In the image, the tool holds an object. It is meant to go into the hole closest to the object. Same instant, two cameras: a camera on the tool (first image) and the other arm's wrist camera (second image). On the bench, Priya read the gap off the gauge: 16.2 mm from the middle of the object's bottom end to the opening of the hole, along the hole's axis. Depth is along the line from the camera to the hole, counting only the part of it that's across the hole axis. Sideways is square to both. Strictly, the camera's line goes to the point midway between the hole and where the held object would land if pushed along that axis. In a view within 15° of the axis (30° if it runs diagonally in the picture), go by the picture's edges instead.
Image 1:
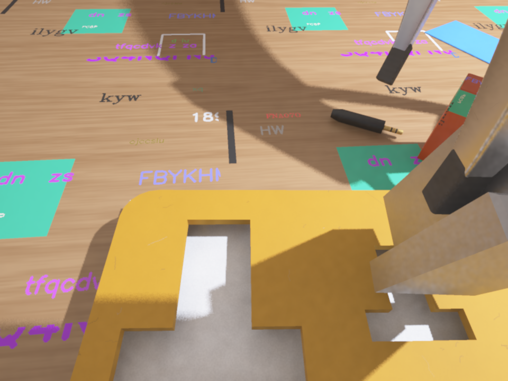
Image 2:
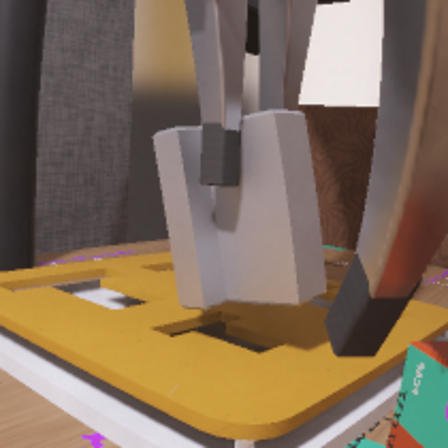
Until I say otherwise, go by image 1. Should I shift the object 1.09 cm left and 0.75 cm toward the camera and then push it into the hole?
No. That move goes the wrong way. Swing the object's upper end 12 deg left, pivoting on its lower end. Shift the object 1.09 cm right and 0.75 cm toward the camera. Then guide it straight in.
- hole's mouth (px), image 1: (407, 288)
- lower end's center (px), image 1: (411, 243)
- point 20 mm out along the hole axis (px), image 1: (428, 269)
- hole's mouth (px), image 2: (228, 332)
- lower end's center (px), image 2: (263, 297)
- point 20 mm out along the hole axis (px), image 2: (233, 280)
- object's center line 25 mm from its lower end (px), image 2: (254, 226)
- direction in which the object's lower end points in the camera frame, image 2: [0.16, 0.96, 0.22]
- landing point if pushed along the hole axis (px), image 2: (258, 341)
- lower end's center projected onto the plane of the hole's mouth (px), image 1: (396, 260)
